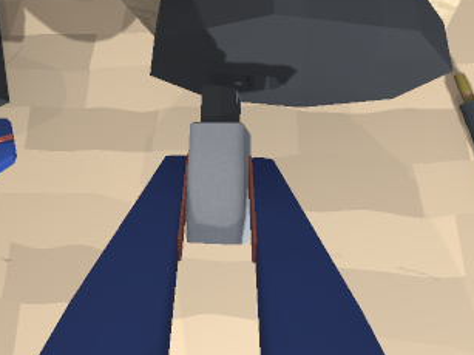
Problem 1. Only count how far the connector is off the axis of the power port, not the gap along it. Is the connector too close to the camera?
Yes.

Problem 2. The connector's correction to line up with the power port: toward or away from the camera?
Away

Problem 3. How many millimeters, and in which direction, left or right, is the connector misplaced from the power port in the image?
13 mm, left
